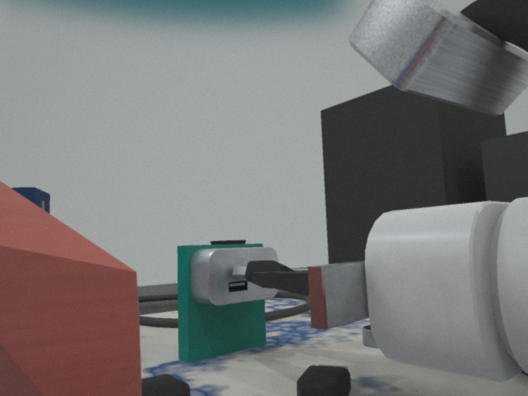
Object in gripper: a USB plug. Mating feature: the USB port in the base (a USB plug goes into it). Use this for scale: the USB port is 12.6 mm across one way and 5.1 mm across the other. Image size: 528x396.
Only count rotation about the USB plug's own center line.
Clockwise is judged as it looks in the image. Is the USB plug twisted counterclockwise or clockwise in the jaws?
clockwise
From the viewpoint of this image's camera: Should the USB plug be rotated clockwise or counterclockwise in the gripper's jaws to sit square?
counterclockwise
